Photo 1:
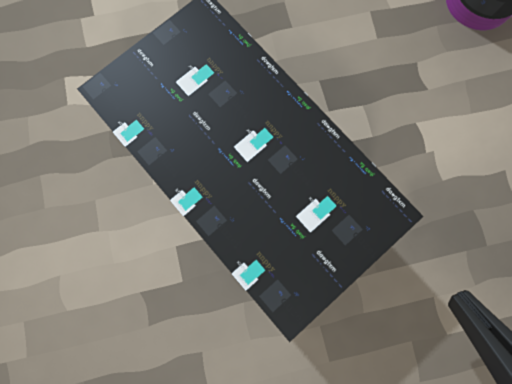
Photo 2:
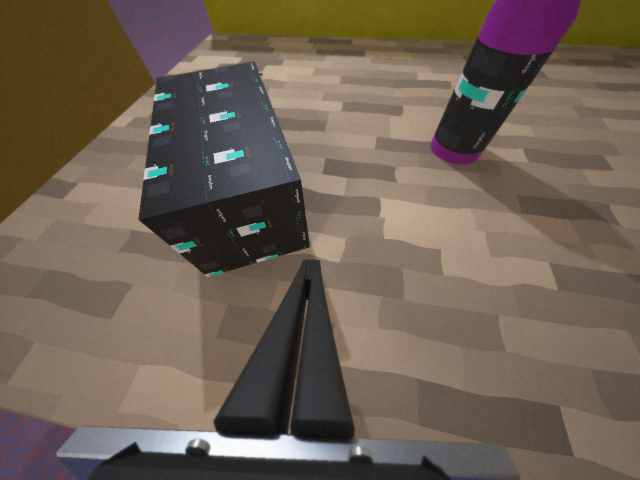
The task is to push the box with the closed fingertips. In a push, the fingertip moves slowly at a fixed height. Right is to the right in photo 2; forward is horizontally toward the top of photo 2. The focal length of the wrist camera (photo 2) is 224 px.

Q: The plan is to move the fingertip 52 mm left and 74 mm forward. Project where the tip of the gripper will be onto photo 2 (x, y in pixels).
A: [248, 183]

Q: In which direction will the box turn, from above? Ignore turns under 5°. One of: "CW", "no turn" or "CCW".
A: no turn
